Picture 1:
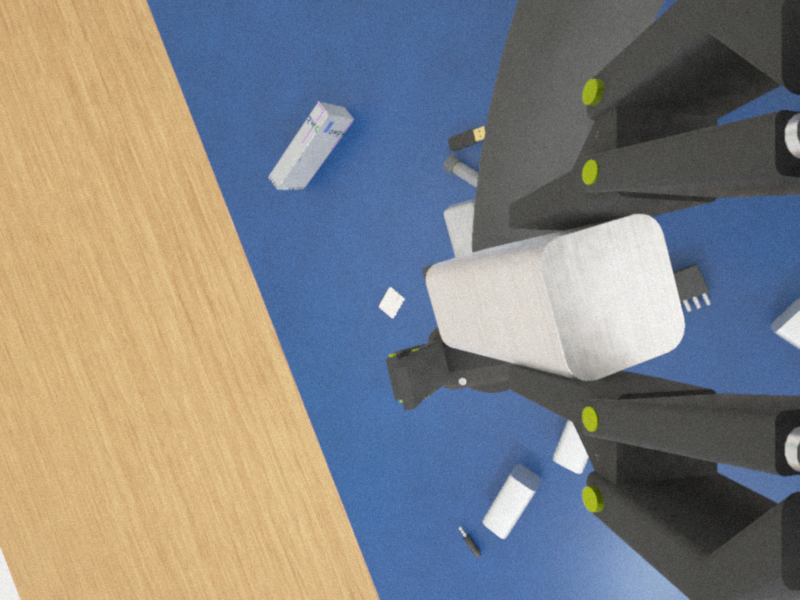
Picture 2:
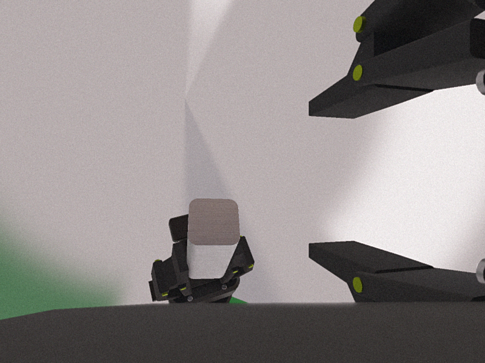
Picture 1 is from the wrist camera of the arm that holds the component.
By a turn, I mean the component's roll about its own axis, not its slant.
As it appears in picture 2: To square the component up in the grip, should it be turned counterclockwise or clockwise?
Counterclockwise
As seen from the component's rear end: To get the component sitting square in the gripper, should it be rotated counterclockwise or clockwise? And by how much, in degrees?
17 degrees clockwise
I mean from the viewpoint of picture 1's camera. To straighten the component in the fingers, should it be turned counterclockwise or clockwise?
Clockwise
